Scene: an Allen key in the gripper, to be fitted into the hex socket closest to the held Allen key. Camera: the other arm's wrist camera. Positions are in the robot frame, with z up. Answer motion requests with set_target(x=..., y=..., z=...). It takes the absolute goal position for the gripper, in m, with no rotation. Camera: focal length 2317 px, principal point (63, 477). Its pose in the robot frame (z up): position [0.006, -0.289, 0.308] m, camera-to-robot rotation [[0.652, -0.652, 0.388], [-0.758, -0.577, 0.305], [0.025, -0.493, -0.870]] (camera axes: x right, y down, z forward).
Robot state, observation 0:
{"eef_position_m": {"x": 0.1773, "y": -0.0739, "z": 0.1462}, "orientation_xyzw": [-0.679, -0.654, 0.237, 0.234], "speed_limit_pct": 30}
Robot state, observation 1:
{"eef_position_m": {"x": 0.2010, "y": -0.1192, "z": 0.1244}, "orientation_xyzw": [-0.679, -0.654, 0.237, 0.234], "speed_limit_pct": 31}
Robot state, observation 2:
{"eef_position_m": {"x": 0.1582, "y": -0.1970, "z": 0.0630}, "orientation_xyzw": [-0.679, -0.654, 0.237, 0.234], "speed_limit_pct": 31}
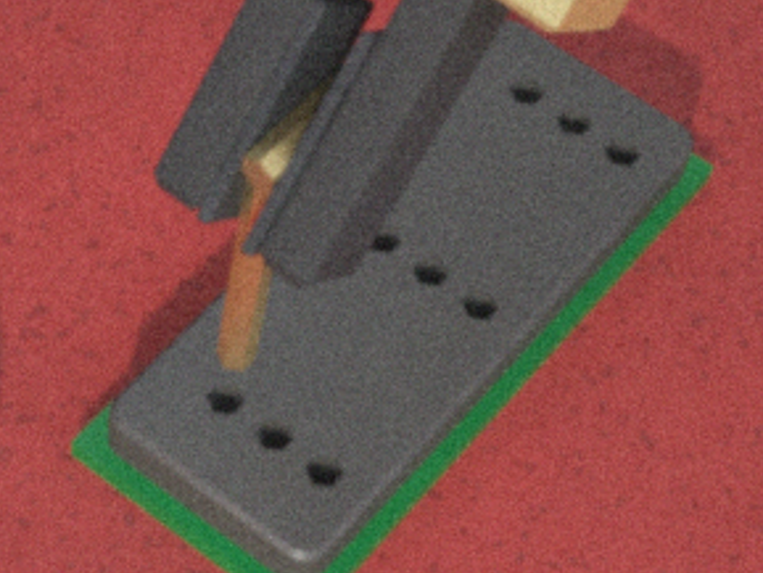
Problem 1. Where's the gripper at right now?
{"x": 0.1582, "y": -0.1970, "z": 0.0630}
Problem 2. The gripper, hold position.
set_target(x=0.1582, y=-0.1970, z=0.0630)
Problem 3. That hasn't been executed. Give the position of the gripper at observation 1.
{"x": 0.2010, "y": -0.1192, "z": 0.1244}
